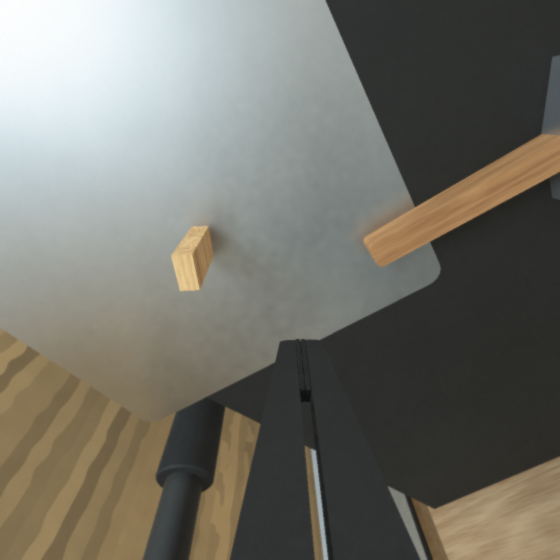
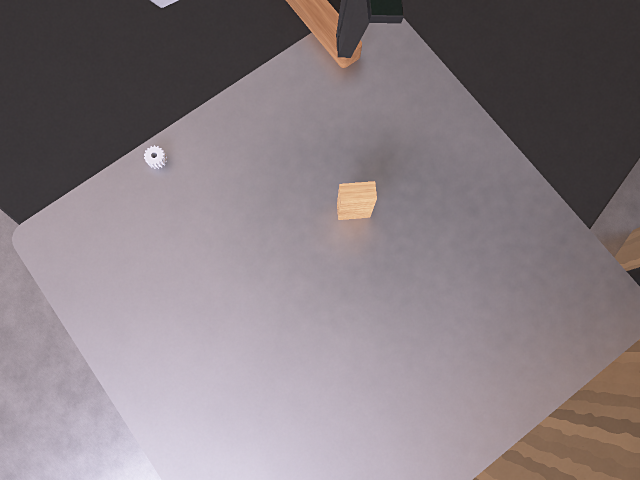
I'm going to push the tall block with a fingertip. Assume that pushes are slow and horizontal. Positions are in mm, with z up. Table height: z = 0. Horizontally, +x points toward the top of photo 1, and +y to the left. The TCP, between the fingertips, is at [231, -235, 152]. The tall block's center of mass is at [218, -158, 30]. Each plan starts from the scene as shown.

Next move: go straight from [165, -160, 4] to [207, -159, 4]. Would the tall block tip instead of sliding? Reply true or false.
false

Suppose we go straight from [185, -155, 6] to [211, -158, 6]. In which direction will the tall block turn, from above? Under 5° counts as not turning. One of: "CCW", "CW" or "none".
none

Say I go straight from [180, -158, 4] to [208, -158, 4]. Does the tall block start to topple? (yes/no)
no

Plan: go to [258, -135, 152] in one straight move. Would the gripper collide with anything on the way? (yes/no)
no
